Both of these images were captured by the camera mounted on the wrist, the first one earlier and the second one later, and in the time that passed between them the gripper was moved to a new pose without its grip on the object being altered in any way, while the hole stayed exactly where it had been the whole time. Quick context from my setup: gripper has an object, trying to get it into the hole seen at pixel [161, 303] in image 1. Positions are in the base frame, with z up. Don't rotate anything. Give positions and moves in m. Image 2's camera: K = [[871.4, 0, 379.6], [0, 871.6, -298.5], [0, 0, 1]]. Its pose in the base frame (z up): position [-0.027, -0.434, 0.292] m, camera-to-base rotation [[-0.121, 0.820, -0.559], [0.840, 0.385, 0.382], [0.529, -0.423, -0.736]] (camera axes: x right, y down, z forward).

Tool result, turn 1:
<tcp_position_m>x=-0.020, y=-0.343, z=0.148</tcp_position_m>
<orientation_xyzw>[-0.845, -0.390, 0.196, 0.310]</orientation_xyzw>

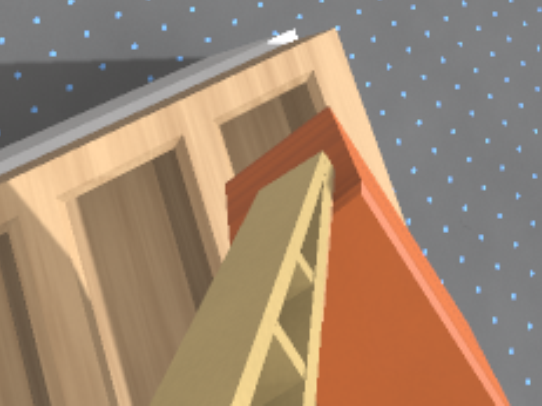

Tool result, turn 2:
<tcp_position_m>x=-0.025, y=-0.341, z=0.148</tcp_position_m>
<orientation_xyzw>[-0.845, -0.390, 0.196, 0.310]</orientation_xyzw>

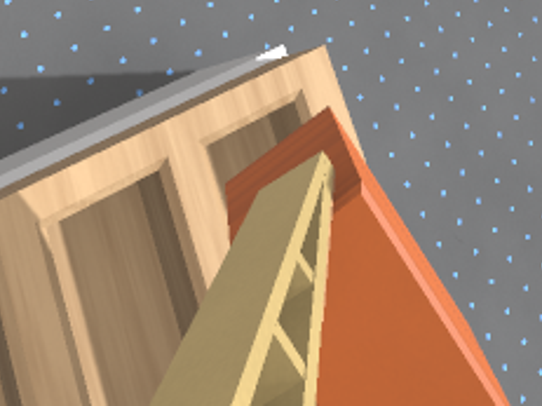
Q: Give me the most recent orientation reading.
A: [-0.845, -0.390, 0.196, 0.310]
